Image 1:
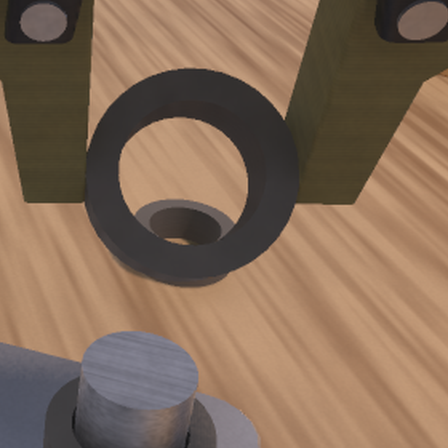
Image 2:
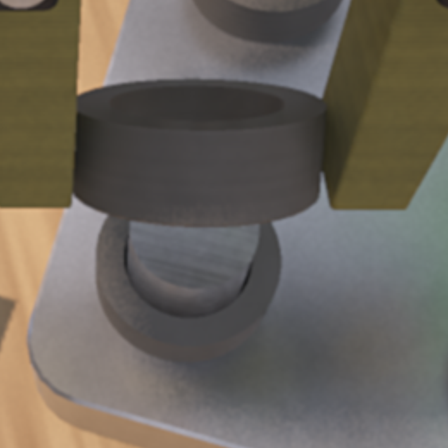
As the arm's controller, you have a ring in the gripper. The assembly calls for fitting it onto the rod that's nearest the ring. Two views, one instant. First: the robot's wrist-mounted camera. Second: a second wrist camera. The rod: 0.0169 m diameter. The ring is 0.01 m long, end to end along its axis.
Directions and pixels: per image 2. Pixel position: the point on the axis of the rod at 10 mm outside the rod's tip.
(200,199)
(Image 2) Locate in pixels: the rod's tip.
(194,227)
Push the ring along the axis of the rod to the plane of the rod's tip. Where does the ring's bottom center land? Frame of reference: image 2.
(176,271)
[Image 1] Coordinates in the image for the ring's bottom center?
(180,184)
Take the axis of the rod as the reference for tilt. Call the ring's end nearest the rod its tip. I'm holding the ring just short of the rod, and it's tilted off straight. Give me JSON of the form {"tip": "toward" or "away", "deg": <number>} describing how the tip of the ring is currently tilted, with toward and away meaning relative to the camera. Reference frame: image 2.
{"tip": "toward", "deg": 51}
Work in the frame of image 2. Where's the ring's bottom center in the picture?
(192,190)
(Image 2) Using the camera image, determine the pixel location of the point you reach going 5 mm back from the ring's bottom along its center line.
(194,144)
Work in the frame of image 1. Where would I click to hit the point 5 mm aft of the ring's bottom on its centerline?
(186,178)
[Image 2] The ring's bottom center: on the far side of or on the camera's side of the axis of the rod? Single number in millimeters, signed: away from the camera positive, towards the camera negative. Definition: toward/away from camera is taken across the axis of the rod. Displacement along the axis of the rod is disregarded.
-6.5
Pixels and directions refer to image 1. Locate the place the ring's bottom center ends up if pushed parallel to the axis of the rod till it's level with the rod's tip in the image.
(153,342)
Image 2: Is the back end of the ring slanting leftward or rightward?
It slants leftward.
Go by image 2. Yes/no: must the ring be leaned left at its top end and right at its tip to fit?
no
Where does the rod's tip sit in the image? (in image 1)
(139,368)
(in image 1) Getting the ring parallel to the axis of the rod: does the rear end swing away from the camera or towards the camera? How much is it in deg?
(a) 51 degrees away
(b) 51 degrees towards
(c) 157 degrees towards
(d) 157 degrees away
a
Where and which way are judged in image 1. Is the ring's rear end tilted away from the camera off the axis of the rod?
No
